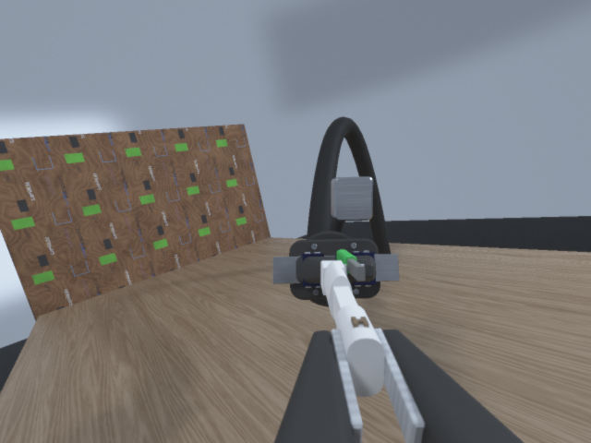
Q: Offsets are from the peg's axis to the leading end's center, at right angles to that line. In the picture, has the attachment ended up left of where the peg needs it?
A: Yes

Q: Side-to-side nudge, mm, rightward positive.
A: 15.7 mm

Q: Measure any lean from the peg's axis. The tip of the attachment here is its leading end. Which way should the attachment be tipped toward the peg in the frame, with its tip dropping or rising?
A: dropping

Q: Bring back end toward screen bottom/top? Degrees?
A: Toward screen top, 7°
